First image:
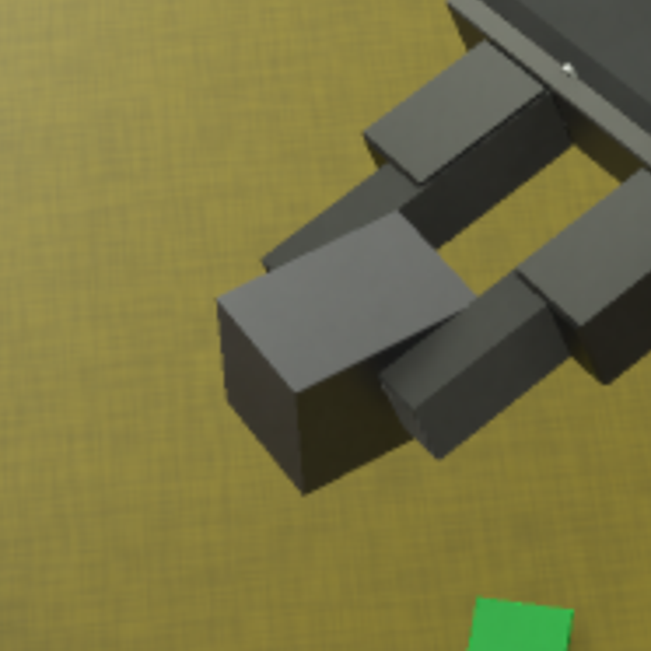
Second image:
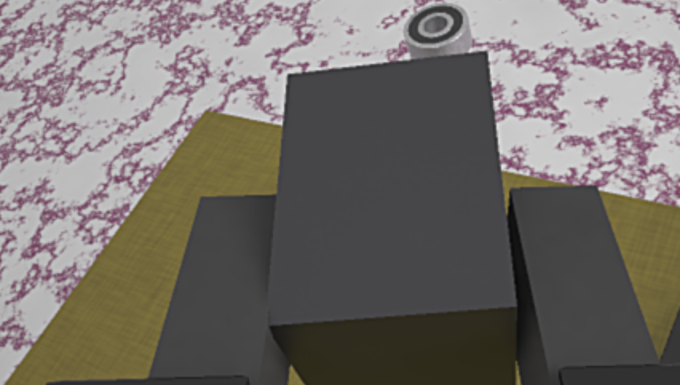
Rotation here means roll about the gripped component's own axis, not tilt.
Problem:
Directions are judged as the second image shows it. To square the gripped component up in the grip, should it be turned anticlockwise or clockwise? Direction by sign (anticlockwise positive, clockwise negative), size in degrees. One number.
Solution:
-7
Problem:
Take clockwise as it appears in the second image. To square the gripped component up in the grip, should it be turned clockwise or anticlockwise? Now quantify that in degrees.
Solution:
clockwise, 7°
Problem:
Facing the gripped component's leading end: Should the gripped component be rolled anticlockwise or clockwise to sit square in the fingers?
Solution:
anticlockwise
